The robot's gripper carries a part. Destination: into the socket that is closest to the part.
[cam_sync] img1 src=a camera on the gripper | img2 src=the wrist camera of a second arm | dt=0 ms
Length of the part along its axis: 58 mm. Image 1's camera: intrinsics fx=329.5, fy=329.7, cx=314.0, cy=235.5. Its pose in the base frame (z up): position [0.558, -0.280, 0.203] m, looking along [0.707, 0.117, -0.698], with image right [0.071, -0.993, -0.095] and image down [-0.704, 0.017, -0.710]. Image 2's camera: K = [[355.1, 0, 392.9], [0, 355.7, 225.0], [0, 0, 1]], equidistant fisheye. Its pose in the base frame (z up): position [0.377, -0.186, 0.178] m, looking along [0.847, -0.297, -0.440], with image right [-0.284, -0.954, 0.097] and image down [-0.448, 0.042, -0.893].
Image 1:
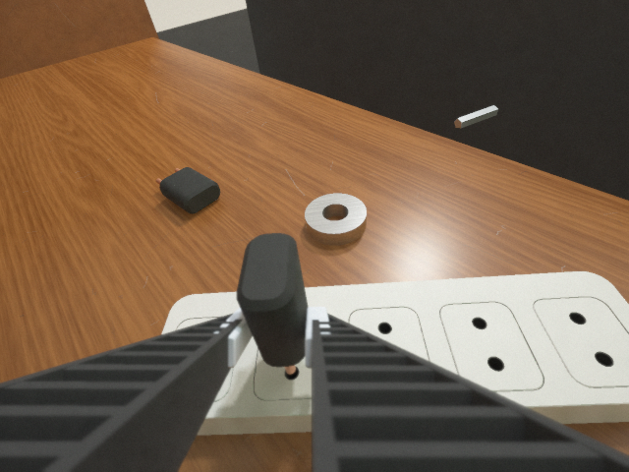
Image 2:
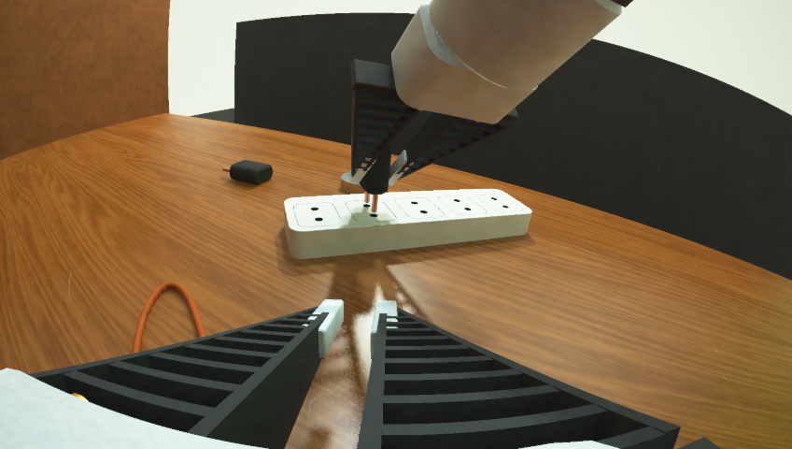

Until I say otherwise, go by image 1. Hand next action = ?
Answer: It's lined up and straight, so push it straight in.
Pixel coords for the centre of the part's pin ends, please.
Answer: [291, 348]
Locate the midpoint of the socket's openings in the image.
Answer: [292, 351]
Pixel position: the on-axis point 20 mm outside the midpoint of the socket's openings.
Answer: [285, 329]
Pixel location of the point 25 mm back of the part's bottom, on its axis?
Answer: [282, 318]
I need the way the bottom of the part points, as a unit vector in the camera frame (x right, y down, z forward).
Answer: [0.09, 0.71, 0.69]
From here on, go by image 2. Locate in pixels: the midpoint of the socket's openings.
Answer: [370, 210]
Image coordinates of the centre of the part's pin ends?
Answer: [370, 206]
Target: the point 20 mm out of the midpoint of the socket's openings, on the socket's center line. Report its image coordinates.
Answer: [371, 186]
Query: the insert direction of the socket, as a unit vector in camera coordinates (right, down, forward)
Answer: [-0.10, 0.89, 0.44]
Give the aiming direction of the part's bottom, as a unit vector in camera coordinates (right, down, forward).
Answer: [-0.10, 0.90, 0.43]
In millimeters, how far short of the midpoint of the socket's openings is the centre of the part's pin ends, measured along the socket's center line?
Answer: 3.0 mm
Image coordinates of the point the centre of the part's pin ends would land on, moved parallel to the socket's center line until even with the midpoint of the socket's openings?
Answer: [370, 210]
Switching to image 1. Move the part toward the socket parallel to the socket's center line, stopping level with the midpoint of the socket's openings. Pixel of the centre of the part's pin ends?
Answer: [292, 351]
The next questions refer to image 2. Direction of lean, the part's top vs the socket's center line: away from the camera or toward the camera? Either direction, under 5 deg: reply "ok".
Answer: ok
